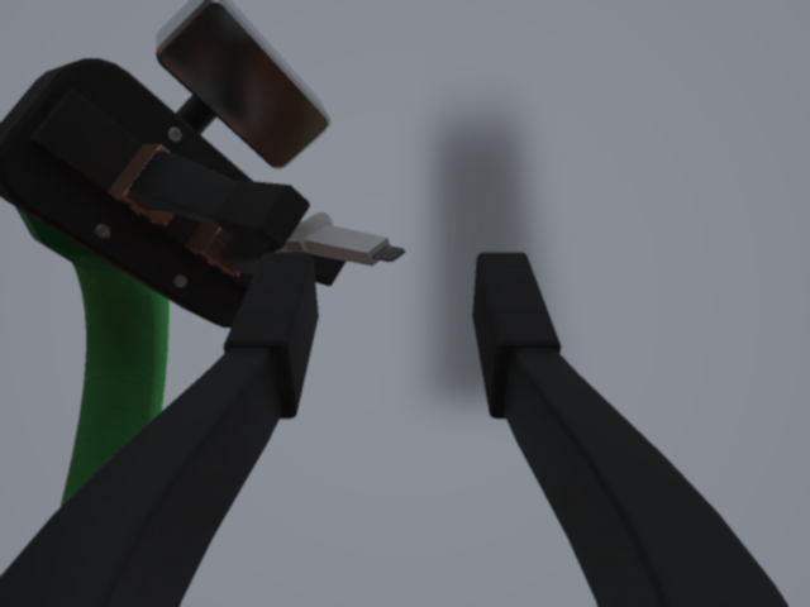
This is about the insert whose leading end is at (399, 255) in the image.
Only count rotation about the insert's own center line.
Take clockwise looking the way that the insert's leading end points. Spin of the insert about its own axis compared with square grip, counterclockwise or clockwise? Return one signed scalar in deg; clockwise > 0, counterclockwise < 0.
-24
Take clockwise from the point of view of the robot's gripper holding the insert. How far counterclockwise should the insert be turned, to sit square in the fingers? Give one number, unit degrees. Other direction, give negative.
-24
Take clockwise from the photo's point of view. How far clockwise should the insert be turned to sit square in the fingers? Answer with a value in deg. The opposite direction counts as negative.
-24
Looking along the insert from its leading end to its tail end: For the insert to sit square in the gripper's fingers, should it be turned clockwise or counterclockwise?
Counterclockwise
